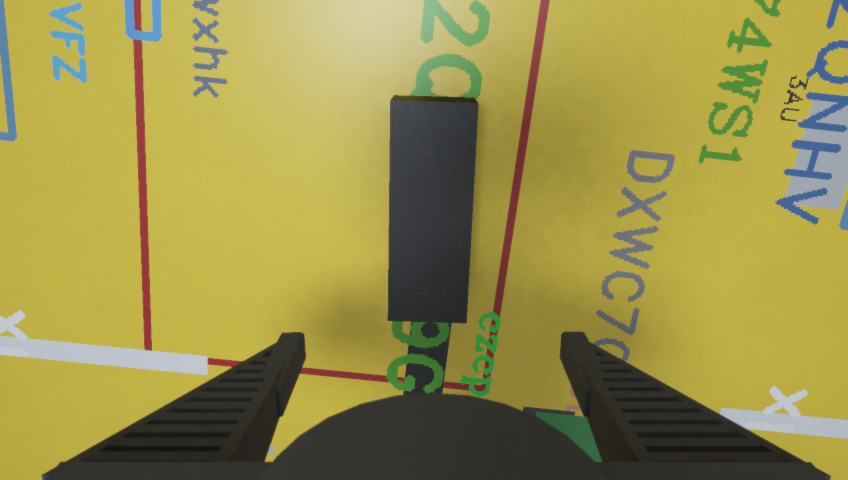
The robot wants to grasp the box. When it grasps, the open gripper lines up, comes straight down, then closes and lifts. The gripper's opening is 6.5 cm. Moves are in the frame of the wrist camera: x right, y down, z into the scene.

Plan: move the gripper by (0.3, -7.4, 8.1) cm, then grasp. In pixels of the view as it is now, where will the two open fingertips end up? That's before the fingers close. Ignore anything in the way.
(352, 118) and (520, 117)

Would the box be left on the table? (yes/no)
no

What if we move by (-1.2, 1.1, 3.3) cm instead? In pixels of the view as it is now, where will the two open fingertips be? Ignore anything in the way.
(287, 361) and (498, 361)

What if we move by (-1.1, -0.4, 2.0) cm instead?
(279, 320) and (504, 319)

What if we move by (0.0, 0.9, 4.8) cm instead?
(333, 346) and (528, 346)
